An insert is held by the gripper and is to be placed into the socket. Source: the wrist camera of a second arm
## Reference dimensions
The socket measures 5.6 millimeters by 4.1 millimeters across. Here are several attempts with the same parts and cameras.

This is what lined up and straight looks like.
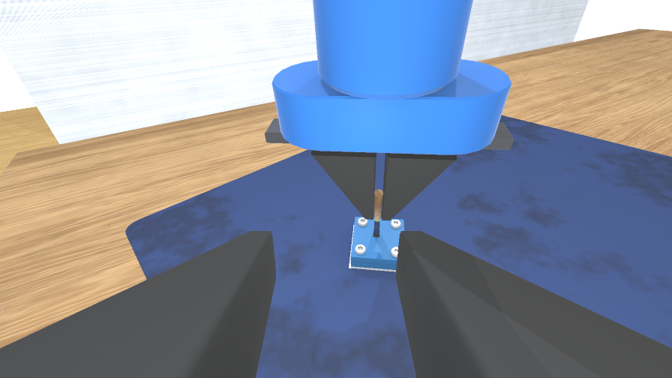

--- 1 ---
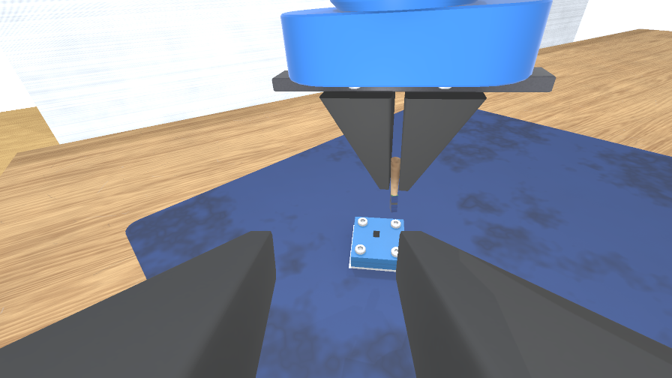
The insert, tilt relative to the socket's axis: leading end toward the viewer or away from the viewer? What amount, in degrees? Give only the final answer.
6° toward
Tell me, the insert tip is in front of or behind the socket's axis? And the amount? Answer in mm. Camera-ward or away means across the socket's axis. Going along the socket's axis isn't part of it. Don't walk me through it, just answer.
5.1 mm in front
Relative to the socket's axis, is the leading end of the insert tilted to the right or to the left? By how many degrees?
2° right
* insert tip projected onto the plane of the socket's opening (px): (389, 241)
